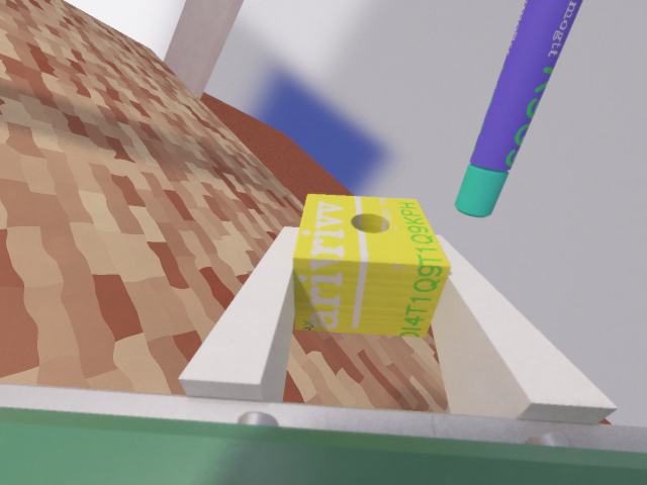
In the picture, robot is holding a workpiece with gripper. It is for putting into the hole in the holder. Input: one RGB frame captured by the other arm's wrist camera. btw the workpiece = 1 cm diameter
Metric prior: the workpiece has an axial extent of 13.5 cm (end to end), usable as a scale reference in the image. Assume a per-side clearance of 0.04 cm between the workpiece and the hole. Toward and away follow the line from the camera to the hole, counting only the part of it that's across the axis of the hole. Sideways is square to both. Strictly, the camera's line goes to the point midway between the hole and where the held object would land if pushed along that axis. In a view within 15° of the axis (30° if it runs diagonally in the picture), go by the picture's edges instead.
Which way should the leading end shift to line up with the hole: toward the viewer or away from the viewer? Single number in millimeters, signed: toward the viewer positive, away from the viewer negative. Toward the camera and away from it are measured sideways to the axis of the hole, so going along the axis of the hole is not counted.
15.8
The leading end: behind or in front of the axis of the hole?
behind
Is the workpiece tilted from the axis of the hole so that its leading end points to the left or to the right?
left
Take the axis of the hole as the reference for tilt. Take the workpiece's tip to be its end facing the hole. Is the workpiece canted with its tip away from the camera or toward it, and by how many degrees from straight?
Tip toward the camera, 6°
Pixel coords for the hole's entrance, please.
(370, 222)
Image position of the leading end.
(471, 211)
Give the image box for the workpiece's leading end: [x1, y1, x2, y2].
[456, 206, 486, 217]
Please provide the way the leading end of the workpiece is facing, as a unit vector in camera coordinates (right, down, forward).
[-0.10, 0.87, 0.49]
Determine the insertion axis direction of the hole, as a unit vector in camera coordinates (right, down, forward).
[-0.03, 0.83, 0.56]
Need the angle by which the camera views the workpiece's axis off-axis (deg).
72 deg
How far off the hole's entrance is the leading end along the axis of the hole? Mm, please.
1.8 mm
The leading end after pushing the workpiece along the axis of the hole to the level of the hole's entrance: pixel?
(469, 217)
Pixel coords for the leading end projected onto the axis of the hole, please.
(370, 217)
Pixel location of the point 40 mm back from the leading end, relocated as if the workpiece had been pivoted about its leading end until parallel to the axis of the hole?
(534, 41)
